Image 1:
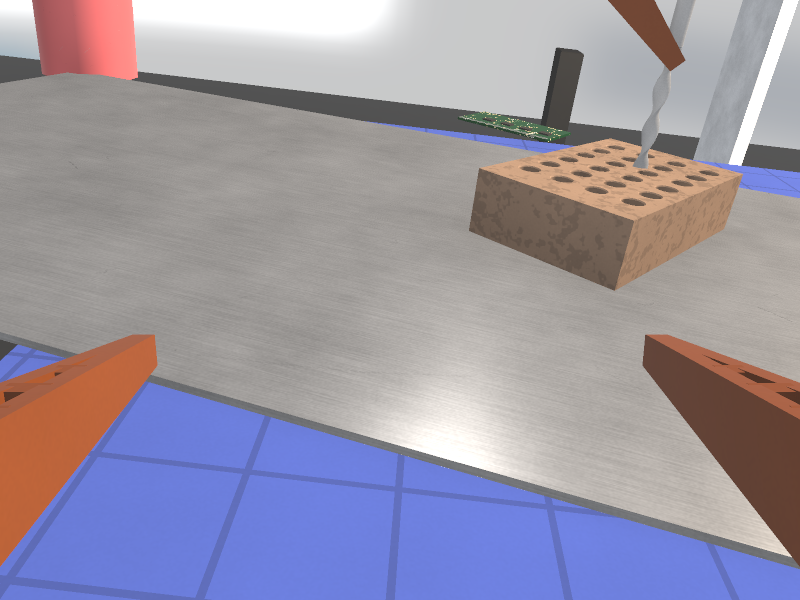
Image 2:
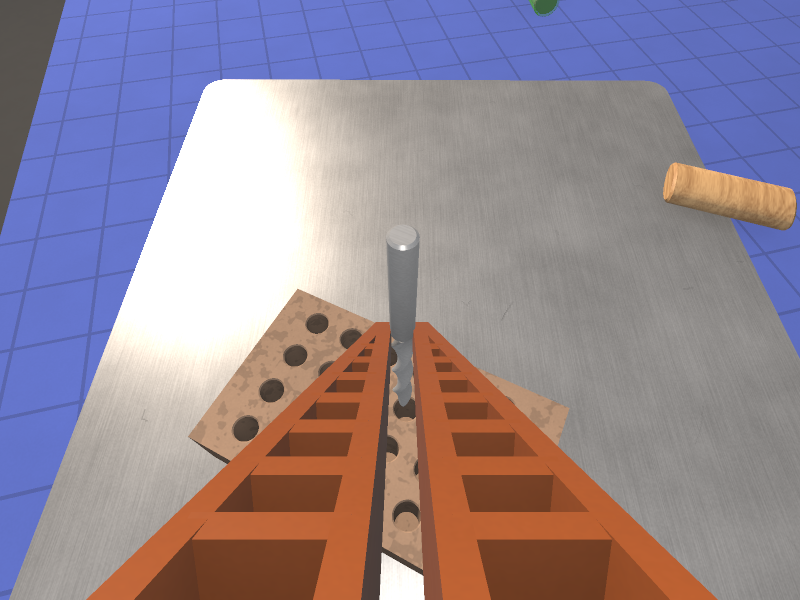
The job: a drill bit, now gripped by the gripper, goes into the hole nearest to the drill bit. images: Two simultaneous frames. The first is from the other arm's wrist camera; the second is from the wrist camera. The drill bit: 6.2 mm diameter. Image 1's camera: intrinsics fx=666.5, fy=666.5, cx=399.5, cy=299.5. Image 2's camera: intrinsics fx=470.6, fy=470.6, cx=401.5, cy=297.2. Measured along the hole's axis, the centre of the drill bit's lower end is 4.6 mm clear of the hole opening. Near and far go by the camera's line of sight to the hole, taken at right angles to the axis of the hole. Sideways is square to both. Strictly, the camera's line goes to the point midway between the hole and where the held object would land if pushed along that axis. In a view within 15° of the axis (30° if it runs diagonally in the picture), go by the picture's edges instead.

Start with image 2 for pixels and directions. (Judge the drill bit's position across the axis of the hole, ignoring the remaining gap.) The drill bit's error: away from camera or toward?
Away from the camera.
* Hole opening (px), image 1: [631, 178]
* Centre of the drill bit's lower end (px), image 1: [640, 167]
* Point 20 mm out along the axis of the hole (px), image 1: [645, 128]
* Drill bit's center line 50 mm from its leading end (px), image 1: [677, 33]
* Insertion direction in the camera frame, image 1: [-0.10, 0.88, 0.46]
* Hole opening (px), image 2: [406, 408]
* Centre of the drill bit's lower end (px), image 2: [402, 397]
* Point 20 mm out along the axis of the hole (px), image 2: [406, 386]
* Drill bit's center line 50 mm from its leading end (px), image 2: [402, 322]
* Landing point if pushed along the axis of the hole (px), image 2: [402, 402]
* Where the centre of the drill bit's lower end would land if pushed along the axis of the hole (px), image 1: [637, 178]
